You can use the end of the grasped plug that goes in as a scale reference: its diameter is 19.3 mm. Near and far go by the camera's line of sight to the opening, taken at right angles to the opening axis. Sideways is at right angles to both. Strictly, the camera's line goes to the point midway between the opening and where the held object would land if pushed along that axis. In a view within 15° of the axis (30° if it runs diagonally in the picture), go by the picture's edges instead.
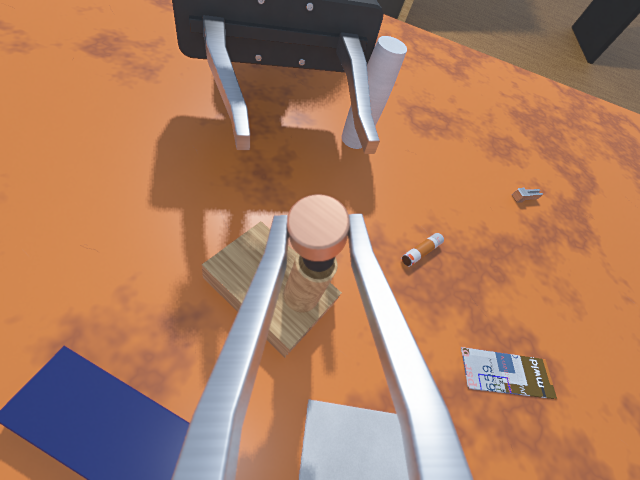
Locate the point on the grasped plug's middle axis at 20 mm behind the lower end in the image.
(318,240)
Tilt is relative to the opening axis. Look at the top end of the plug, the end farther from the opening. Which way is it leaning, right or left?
Left
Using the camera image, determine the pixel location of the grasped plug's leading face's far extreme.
(324,243)
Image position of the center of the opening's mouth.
(316,262)
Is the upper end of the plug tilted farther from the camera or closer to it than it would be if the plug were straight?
closer
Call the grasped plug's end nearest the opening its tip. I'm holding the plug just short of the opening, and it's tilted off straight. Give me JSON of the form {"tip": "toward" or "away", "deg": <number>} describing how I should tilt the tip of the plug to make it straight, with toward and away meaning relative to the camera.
{"tip": "toward", "deg": 12}
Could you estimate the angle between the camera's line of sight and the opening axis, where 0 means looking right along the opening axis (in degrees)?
32
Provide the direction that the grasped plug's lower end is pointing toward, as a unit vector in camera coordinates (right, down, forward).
[0.00, 0.44, 0.90]
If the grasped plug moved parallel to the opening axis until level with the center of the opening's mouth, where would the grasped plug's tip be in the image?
(316,260)
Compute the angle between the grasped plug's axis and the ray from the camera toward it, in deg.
24
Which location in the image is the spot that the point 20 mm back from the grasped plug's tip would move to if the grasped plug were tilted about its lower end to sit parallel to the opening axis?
(328,236)
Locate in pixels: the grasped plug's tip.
(318,256)
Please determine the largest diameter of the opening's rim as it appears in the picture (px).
37
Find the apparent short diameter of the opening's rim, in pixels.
32
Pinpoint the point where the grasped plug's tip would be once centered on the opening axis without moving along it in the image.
(318,258)
